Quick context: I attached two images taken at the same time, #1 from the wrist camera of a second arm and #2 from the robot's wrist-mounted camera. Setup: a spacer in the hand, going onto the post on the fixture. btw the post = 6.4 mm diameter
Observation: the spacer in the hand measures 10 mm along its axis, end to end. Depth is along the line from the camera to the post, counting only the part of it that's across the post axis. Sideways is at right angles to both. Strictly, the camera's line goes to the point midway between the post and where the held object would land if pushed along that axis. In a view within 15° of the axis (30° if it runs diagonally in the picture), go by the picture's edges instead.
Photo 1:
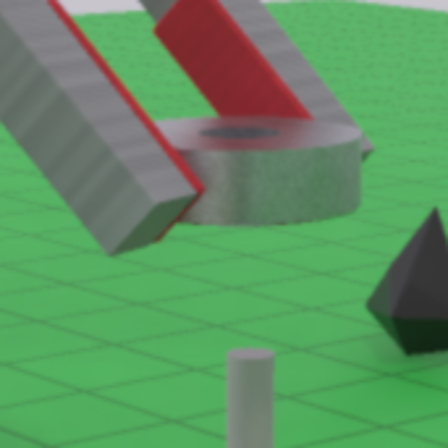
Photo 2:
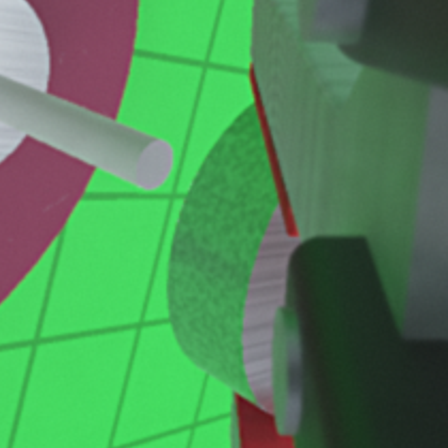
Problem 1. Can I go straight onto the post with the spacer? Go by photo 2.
Yes. It's lined up and straight, so guide it straight on.

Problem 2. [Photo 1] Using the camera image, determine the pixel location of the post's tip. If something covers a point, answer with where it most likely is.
(250, 353)

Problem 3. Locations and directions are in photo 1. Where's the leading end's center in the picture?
(240, 204)

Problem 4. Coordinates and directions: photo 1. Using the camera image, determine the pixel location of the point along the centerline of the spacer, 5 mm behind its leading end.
(240, 167)

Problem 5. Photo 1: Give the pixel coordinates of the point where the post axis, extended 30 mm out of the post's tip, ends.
(253, 132)

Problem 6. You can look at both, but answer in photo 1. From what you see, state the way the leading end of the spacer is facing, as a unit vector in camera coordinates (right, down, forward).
[-0.01, 0.99, 0.16]

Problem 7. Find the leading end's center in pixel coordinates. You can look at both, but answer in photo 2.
(273, 227)

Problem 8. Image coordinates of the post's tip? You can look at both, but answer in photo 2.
(155, 165)

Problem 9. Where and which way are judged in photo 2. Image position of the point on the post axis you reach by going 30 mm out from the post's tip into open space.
(362, 255)

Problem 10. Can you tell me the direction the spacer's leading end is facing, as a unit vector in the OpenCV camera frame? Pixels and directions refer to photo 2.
[-0.71, -0.22, 0.67]

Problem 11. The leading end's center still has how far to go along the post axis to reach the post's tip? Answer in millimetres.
20 mm

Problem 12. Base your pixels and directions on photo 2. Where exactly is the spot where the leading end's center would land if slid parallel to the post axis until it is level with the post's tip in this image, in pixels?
(143, 169)

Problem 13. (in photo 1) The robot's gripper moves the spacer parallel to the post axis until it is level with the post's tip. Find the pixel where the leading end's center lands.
(238, 351)
